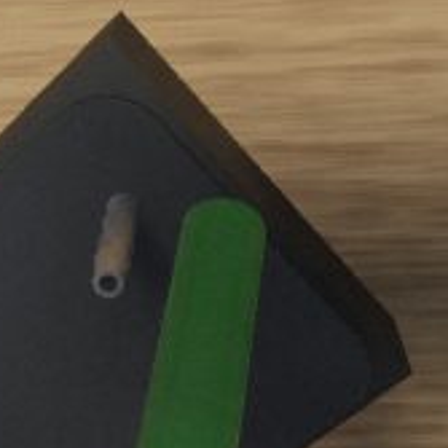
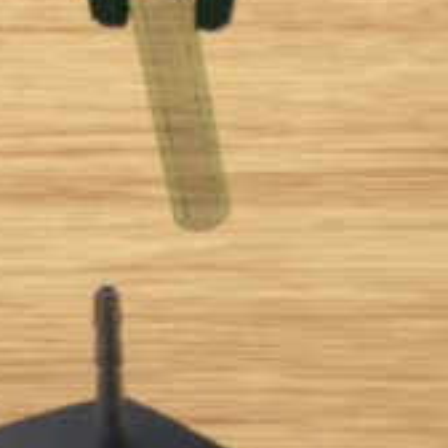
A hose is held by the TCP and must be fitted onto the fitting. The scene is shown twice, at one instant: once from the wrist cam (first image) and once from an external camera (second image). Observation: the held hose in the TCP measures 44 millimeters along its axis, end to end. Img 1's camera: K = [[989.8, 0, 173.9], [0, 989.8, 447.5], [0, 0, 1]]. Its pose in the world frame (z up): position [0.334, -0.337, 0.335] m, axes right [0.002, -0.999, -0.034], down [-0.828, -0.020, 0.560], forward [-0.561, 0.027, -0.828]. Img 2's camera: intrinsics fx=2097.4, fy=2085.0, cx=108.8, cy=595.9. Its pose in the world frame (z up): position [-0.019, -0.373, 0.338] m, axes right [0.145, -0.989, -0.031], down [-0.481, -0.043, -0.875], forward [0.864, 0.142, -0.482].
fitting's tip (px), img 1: (108, 283)
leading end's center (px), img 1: (224, 229)
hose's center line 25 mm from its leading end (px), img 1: (194, 409)
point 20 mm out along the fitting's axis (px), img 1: (91, 363)
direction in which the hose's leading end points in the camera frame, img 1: [0.14, -0.81, 0.58]
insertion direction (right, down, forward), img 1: [0.03, -0.56, 0.83]
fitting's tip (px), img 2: (106, 288)
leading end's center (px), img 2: (202, 214)
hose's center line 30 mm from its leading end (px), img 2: (170, 51)
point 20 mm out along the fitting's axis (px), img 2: (102, 162)
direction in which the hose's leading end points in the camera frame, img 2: [0.19, 0.66, 0.73]
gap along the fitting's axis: 8.6 mm
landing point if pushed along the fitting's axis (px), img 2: (203, 266)
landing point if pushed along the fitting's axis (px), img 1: (223, 201)

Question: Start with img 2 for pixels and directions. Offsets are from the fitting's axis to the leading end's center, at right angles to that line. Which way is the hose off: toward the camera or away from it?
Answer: Away from the camera, 8.7 mm.

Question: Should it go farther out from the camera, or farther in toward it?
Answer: Farther in toward the camera, 8.7 mm.

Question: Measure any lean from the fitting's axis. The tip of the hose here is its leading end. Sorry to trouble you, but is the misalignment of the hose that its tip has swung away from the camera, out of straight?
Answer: Yes

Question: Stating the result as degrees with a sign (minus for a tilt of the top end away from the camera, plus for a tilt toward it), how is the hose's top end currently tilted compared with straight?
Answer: +19°

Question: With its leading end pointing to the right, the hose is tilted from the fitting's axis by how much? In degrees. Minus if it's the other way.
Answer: 9

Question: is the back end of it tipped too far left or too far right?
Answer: left

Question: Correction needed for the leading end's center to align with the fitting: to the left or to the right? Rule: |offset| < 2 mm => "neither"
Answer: left

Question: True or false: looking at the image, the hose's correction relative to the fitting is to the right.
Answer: False

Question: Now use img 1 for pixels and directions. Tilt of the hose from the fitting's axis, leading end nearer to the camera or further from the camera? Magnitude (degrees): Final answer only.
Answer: nearer, 21 degrees

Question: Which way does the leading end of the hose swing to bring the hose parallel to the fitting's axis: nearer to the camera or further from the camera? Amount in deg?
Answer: further, 21 degrees
